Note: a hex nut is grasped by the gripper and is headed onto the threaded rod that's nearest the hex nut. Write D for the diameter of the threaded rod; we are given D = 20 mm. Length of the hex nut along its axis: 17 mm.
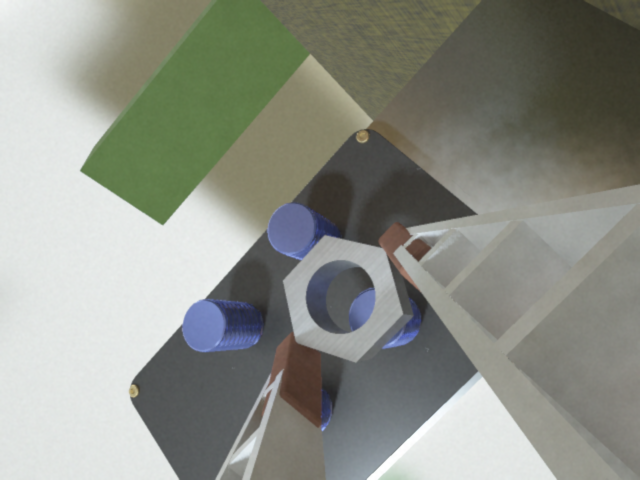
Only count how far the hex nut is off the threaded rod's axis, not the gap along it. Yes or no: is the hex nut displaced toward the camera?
No

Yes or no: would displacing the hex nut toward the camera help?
Yes

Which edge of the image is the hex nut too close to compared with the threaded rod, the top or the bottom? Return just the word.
top

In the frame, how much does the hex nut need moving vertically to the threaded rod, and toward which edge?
4.8 mm, toward the bottom edge

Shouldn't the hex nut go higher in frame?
No
